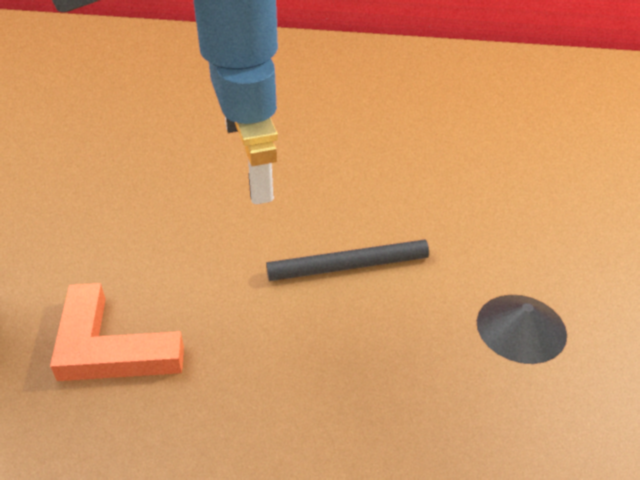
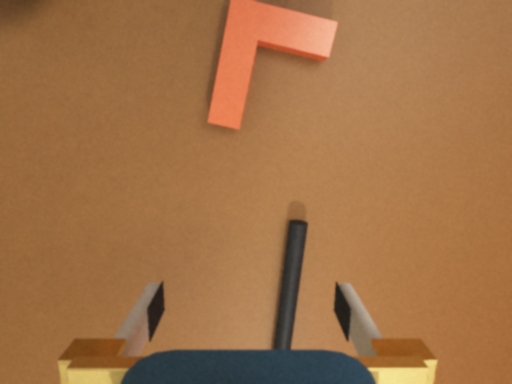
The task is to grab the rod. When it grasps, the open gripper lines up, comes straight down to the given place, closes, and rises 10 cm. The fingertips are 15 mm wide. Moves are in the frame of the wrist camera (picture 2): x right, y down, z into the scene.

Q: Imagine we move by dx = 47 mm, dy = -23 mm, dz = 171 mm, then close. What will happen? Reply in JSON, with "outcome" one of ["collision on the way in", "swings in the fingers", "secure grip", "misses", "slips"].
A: {"outcome": "secure grip"}

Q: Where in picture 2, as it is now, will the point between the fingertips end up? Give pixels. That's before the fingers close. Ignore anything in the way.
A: (299, 219)

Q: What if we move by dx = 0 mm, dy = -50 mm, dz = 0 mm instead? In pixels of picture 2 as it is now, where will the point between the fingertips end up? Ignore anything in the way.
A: (249, 191)

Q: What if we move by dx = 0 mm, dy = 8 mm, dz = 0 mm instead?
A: (249, 311)

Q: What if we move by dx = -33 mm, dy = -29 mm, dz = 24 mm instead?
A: (190, 229)

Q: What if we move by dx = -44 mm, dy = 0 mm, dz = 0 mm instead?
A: (157, 295)
